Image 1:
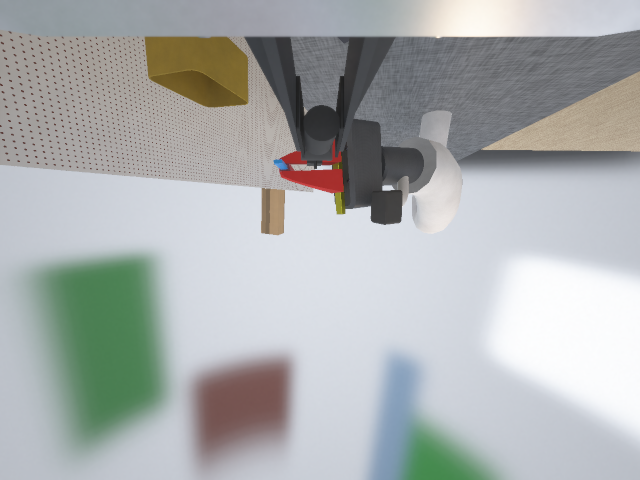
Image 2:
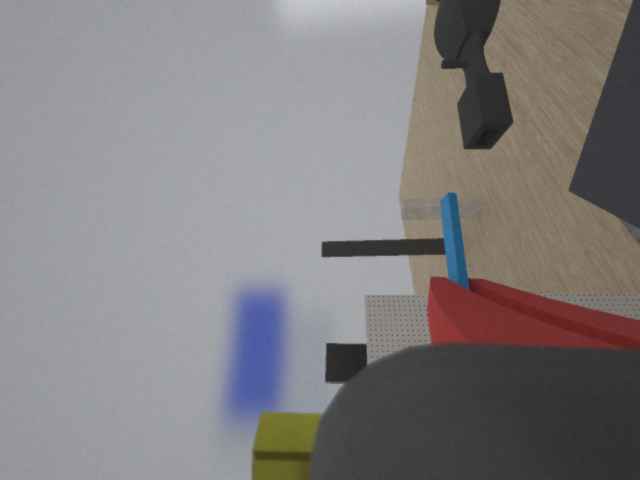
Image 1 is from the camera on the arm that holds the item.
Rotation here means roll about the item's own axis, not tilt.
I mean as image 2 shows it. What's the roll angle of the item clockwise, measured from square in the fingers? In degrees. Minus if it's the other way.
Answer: 0
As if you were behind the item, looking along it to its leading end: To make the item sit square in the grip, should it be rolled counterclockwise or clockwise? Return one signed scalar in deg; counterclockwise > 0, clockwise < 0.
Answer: 0
